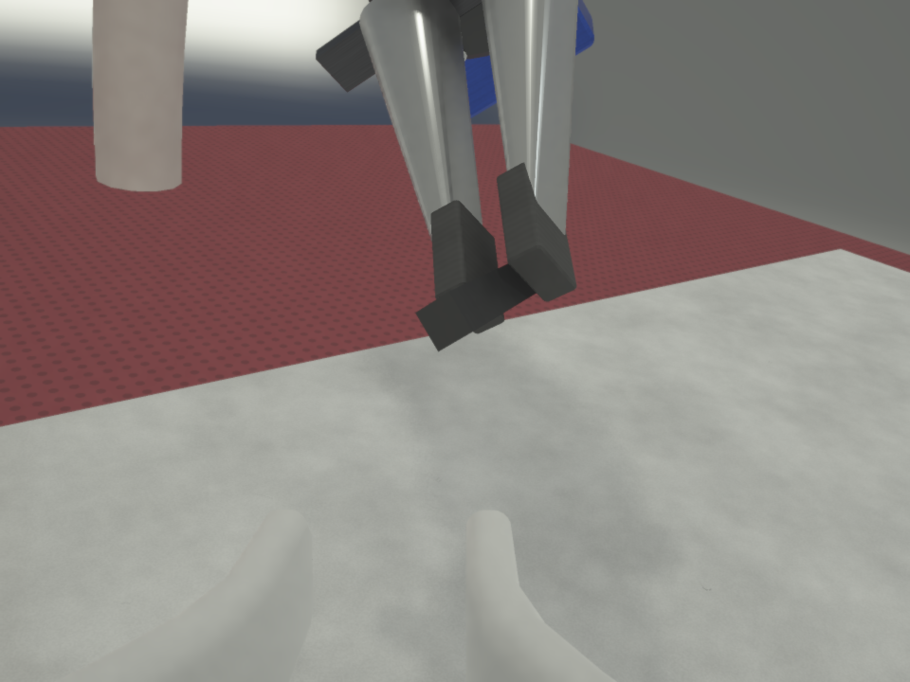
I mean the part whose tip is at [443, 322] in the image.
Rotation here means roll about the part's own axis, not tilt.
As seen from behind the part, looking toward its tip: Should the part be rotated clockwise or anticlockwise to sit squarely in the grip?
anticlockwise
